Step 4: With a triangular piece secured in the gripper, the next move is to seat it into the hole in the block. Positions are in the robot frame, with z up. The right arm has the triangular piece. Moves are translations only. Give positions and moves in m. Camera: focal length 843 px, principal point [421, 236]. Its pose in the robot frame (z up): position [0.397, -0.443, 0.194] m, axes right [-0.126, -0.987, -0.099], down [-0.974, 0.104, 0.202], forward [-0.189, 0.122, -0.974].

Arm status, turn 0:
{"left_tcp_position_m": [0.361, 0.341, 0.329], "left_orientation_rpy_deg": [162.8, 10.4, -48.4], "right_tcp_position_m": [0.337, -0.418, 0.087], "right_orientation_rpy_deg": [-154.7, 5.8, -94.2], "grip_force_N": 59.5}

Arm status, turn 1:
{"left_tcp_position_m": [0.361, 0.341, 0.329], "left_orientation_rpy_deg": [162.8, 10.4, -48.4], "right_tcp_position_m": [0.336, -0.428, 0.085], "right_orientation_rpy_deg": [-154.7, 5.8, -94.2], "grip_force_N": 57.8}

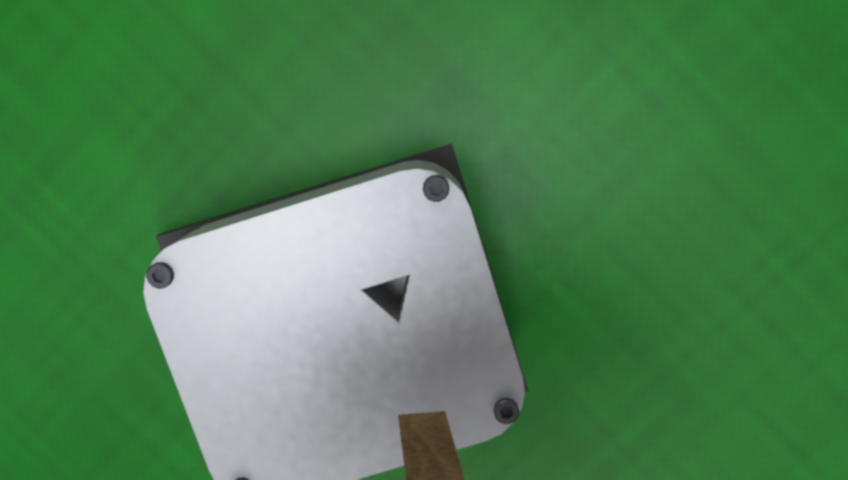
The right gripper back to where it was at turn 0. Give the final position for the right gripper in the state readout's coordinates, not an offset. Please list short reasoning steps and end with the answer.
Now at [0.336, -0.428, 0.085]
Move by [0.001, 0.010, 0.002]
x: 0.336 + 0.001 = 0.337
y: -0.428 + 0.010 = -0.418
z: 0.085 + 0.002 = 0.087
Answer: [0.337, -0.418, 0.087]

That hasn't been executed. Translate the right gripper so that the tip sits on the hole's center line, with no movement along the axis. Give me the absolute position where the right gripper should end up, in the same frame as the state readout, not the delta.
[0.354, -0.424, 0.085]
